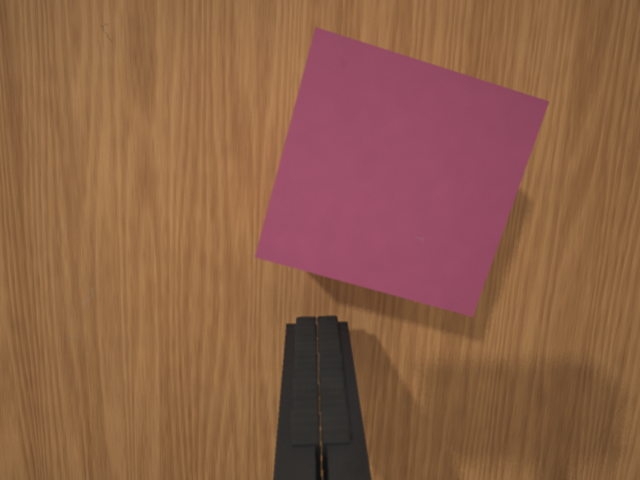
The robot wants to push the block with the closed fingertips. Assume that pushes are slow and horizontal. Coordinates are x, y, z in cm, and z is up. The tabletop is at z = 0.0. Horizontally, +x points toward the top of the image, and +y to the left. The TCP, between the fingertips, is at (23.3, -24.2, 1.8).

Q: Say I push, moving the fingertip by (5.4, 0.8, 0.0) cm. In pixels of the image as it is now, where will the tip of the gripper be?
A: (293, 191)

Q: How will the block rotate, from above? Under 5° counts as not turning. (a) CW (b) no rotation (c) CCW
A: a
